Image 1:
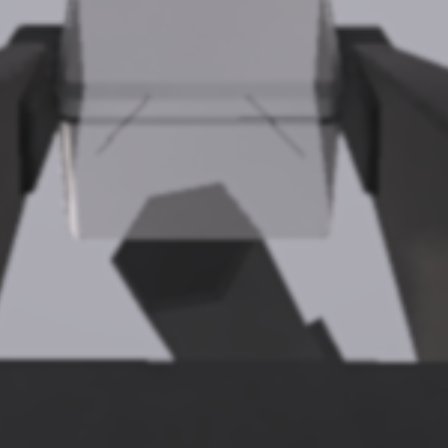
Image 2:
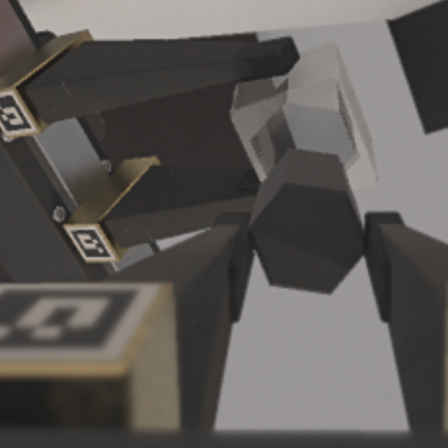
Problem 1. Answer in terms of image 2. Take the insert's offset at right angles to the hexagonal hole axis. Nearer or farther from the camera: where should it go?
nearer
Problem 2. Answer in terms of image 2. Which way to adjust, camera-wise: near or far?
Near.
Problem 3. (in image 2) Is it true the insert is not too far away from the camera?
No
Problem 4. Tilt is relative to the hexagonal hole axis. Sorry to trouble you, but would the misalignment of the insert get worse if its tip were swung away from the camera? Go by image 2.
Yes
